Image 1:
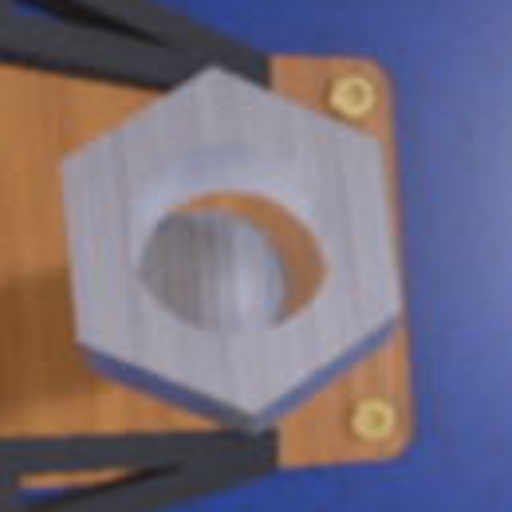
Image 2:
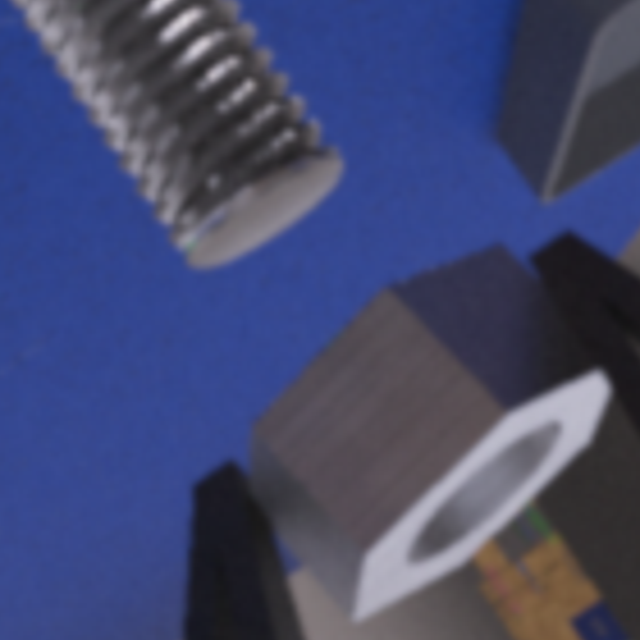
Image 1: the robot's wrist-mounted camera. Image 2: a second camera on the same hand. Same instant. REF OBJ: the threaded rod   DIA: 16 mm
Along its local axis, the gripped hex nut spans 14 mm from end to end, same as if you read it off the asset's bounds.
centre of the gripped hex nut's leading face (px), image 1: (233, 277)
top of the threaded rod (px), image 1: (207, 287)
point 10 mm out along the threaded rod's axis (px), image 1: (223, 280)
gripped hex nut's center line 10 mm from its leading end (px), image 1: (233, 249)
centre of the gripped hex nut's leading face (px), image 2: (369, 371)
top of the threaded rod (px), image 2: (267, 217)
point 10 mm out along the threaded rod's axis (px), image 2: (334, 316)
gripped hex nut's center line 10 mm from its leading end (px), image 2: (453, 461)
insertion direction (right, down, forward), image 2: [-0.52, -0.82, 0.24]
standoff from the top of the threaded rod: 1.53 cm
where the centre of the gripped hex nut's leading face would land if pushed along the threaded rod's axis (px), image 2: (266, 218)
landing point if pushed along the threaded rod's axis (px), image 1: (208, 288)
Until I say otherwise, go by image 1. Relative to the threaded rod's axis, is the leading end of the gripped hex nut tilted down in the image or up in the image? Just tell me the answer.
down
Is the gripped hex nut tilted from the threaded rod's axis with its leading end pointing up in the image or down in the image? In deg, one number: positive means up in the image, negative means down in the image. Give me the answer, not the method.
-10
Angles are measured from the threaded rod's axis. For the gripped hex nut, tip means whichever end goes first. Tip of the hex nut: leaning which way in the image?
Right
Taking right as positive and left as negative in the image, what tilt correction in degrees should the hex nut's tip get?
-9°
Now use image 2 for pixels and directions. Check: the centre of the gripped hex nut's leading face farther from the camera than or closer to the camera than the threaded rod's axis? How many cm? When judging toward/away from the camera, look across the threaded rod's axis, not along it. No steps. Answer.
0.00 cm
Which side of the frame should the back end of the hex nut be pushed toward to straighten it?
Left
